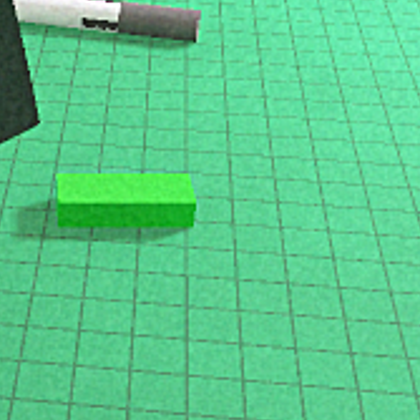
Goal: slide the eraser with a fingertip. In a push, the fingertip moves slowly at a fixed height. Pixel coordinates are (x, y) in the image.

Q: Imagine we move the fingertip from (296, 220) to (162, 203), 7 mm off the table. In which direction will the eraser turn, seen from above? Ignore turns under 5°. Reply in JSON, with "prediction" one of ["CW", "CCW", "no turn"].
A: {"prediction": "no turn"}
